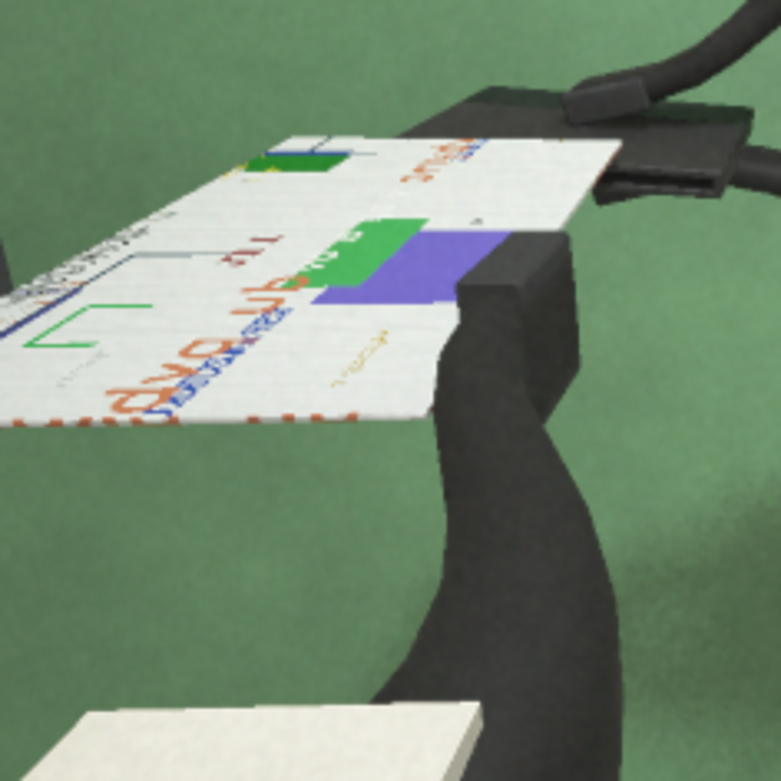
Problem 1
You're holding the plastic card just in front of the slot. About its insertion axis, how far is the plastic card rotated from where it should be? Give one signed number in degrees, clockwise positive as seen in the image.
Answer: -4°
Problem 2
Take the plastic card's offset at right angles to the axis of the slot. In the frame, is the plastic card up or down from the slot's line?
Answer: It's up from the line in the frame.
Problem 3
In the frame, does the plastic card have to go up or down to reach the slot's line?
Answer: It has to go down in the frame.
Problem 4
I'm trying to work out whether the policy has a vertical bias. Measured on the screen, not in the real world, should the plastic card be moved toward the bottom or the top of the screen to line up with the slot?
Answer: Bottom
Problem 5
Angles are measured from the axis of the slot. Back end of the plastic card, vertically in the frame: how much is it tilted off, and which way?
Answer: 3°, down
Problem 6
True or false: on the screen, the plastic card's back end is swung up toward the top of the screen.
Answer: False
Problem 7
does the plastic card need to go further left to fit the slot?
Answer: no
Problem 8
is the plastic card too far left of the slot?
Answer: yes
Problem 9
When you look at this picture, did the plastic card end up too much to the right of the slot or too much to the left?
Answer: left
